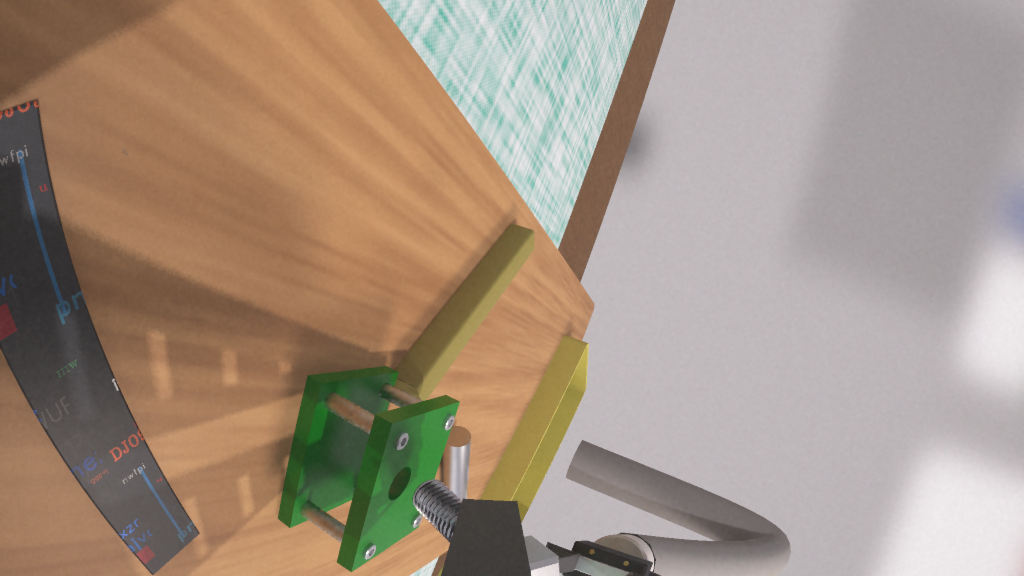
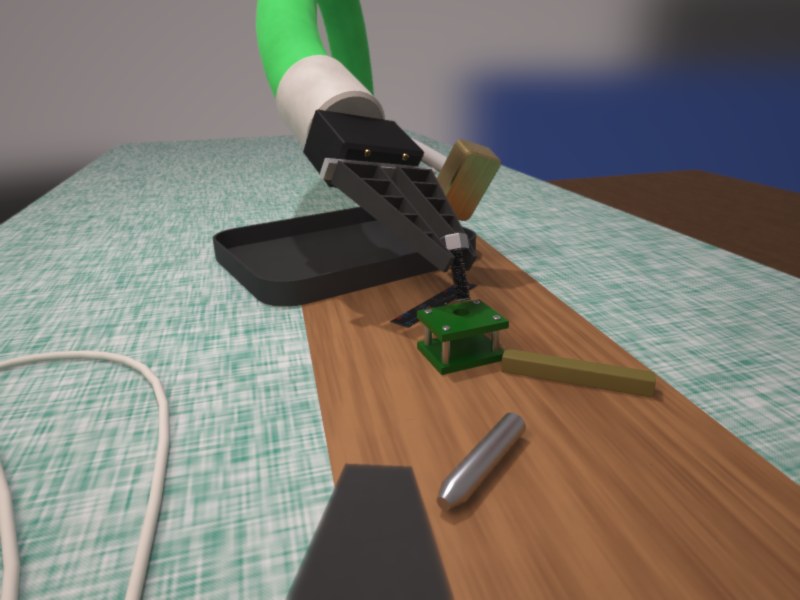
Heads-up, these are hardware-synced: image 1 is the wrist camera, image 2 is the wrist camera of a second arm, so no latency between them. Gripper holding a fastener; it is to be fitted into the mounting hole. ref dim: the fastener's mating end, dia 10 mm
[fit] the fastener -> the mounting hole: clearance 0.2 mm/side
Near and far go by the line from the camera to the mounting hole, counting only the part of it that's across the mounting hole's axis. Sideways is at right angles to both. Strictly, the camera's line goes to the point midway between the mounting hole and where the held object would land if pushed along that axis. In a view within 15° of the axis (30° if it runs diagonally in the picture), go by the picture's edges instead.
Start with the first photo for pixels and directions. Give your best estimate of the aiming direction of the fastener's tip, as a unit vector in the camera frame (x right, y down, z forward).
[-0.63, -0.20, 0.75]

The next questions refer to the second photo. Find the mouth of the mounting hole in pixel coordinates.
[461, 312]

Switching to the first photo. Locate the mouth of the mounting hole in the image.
[399, 483]

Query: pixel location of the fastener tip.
[428, 494]

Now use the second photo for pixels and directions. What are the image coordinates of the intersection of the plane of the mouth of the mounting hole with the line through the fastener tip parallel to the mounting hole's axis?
[463, 312]

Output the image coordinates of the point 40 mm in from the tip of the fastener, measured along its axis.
[453, 238]

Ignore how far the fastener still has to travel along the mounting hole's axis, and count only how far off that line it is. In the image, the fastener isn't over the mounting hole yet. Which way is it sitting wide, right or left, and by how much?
Right, 1.2 mm

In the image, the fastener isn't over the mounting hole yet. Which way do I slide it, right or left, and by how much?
Left, 1.2 mm

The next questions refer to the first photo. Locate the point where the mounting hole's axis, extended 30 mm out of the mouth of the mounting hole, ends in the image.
[499, 536]

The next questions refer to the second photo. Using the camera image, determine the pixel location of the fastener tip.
[463, 300]

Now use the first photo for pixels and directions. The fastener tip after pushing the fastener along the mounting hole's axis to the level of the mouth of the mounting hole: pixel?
[401, 479]

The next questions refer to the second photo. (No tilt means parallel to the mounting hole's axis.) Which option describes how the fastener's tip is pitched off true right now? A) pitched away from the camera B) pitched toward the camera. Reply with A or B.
B

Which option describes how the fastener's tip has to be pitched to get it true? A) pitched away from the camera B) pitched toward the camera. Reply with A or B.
A

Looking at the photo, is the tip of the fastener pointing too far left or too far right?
It's pointing too far right.

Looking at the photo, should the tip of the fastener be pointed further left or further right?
It should be pointed further left.

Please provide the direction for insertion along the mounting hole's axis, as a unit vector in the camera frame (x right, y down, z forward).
[0.02, 0.91, 0.40]

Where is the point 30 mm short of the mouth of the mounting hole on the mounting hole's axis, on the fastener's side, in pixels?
[462, 268]

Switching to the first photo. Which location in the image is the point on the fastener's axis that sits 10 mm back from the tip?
[448, 514]

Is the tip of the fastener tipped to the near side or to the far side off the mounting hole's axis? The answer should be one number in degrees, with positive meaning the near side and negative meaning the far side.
-27

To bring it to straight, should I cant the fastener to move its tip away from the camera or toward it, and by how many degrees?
Tip toward the camera, 27°
